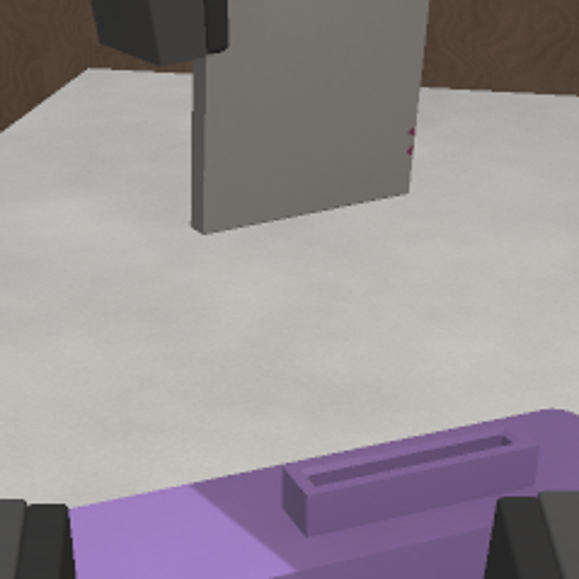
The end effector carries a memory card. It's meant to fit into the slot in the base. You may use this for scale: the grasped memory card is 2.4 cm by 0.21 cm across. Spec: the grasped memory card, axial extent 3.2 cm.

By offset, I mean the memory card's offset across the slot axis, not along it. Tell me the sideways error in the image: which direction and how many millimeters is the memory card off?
Left, 12.2 mm
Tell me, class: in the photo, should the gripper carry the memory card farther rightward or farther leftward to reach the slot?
It should carry it farther rightward.
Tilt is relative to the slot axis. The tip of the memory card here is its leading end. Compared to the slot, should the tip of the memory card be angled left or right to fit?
Right.
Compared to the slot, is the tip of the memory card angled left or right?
Left.
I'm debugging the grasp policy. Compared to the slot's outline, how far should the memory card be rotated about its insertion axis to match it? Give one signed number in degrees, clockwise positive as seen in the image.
12.4°
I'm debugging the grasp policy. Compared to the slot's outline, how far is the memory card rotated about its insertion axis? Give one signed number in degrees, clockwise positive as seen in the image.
-12.4°
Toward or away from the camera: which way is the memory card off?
Toward the camera
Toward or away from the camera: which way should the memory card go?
Away from the camera
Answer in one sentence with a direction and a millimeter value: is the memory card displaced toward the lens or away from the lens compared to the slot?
It is displaced 6.9 mm toward the lens.
